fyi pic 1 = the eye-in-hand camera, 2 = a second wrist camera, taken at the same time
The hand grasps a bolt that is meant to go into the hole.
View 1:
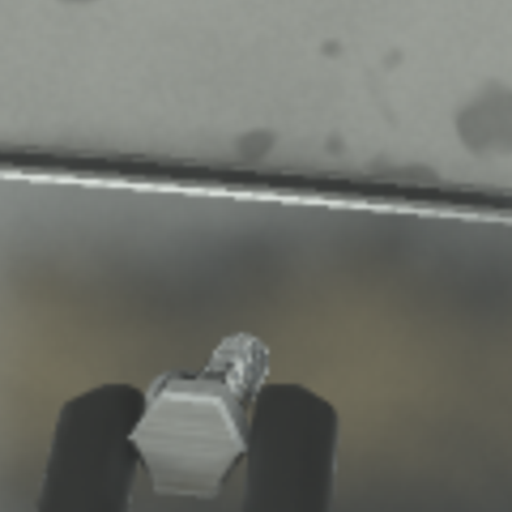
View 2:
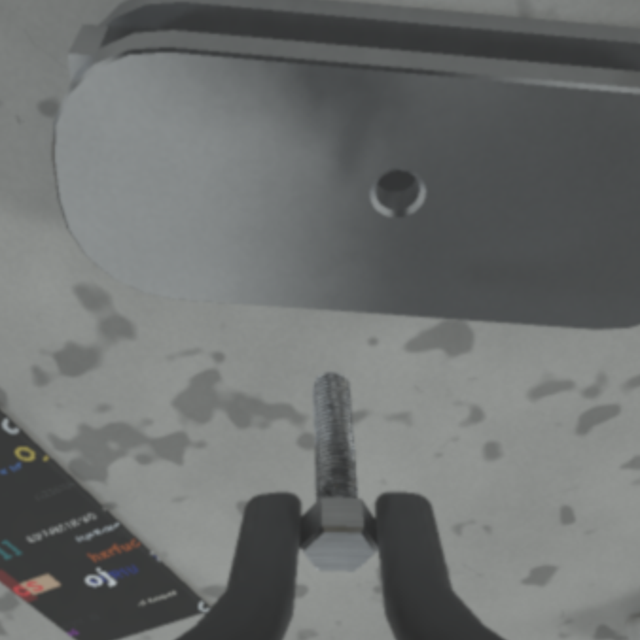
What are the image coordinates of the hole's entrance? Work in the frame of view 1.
[183, 406]
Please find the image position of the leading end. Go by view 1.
[242, 360]
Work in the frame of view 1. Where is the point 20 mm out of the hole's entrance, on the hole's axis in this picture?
[144, 473]
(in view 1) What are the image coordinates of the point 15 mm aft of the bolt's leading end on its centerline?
[207, 414]
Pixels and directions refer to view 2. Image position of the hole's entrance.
[397, 193]
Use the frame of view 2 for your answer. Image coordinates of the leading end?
[331, 385]
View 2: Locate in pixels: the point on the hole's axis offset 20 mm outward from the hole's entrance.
[407, 295]
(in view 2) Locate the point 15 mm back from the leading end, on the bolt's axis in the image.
[336, 490]
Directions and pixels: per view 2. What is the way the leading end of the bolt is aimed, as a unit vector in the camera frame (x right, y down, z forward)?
[-0.03, -0.70, 0.71]
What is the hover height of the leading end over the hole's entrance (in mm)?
23 mm
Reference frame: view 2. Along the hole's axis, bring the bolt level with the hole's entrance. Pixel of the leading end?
[331, 259]
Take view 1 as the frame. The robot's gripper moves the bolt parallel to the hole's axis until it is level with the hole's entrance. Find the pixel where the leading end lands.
[275, 297]
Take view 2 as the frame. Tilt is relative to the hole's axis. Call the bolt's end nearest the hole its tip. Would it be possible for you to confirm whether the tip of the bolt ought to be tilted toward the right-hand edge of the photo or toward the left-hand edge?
It ought to be tilted toward the right-hand edge.
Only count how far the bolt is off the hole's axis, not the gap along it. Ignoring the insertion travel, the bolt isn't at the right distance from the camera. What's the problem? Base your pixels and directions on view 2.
It's too far from the camera.
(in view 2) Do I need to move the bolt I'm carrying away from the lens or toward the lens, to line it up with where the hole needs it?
I need to move it toward the lens.
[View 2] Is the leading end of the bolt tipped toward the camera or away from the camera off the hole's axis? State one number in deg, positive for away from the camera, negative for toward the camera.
+0.3
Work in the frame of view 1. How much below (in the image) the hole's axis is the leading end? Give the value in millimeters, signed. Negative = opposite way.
-9
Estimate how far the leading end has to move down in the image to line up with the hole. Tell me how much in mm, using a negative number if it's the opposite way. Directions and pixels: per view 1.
+9
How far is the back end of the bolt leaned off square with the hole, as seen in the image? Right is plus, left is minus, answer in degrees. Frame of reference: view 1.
-2.0°
